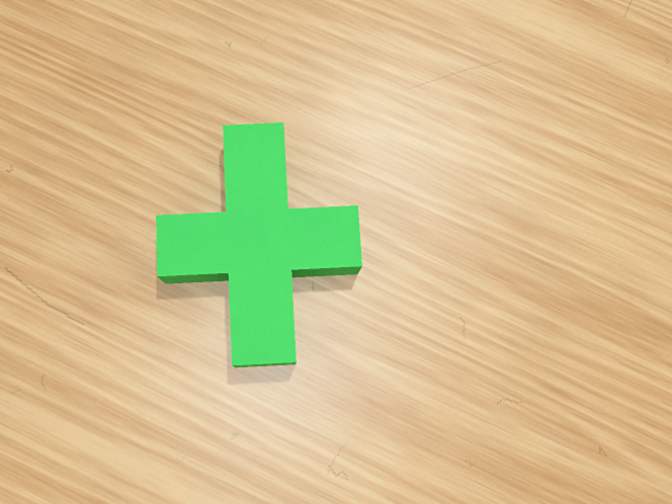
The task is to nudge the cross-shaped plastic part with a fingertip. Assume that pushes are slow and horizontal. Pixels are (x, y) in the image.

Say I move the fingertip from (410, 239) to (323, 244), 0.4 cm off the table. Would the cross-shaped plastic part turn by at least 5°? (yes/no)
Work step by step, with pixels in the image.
In the image, it goes mostly left.
The center of mass is at (259, 245).
The push's line passes through the center of mass.
Pushing left, through the center of mass, slides it with almost no turn.
Answer: no
